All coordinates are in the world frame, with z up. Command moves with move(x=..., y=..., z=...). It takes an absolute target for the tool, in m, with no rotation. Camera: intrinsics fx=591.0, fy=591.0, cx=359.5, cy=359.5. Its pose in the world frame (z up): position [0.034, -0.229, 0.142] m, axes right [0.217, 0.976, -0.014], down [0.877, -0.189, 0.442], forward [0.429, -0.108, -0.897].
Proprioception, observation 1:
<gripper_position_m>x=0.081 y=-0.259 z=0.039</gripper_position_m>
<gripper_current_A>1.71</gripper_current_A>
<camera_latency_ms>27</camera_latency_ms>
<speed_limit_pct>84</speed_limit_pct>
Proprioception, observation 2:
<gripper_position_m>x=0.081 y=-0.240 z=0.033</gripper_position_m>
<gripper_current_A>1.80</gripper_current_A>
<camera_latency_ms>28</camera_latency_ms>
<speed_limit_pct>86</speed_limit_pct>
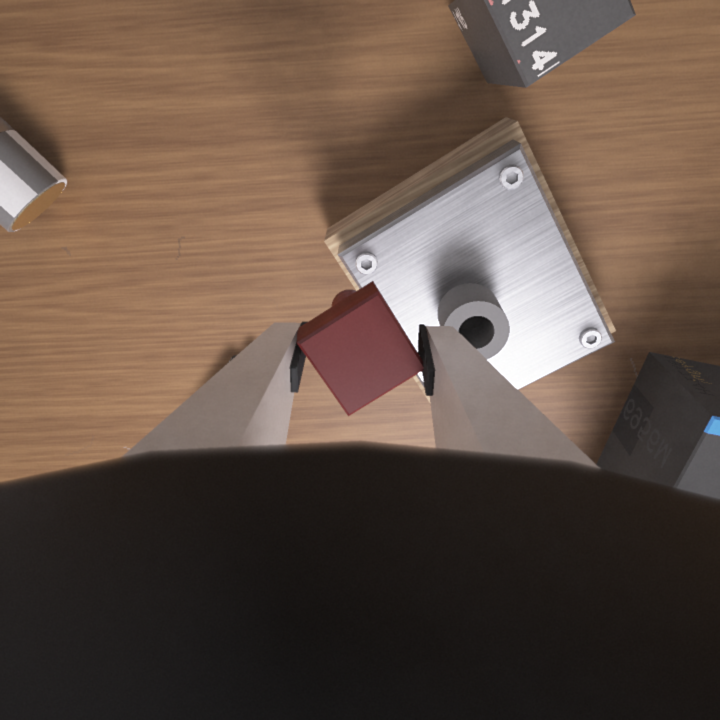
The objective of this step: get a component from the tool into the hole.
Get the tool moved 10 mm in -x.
move(x=0.071, y=-0.240, z=0.033)
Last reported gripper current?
1.80 A
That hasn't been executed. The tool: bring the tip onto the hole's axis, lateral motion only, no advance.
move(x=0.095, y=-0.211, z=0.033)
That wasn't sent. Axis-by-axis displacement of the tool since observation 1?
x=0.000 y=0.019 z=-0.006
